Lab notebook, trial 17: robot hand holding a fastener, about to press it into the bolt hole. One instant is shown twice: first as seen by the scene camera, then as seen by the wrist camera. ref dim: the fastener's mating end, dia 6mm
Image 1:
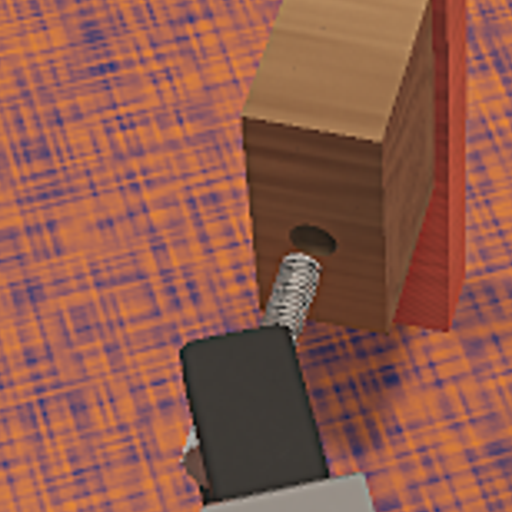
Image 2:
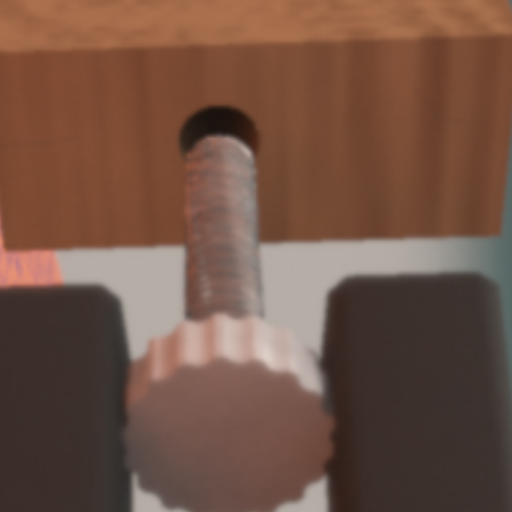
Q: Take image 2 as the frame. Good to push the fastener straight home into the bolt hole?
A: Yes. It's lined up and straight, so push it straight in.
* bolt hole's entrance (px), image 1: [313, 240]
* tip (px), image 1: [302, 265]
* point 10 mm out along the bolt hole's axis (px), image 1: [295, 294]
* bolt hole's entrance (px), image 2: [219, 141]
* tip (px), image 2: [219, 165]
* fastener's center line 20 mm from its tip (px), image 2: [223, 298]
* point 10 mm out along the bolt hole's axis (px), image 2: [221, 201]
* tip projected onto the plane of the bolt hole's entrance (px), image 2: [218, 138]
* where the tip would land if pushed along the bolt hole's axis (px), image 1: [310, 240]
